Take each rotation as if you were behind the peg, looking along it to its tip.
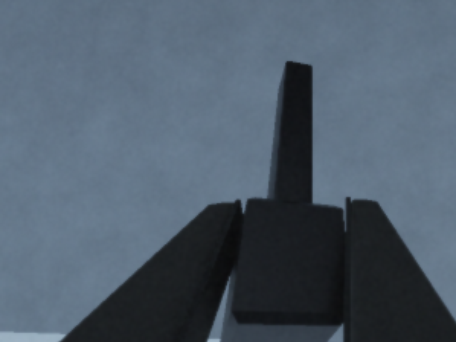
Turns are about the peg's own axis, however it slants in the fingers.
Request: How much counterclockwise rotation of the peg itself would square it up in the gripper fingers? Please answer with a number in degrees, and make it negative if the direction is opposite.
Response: 20
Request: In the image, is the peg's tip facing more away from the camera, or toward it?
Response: Away
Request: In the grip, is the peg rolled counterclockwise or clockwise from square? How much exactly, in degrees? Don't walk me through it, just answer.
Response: Clockwise, 20°
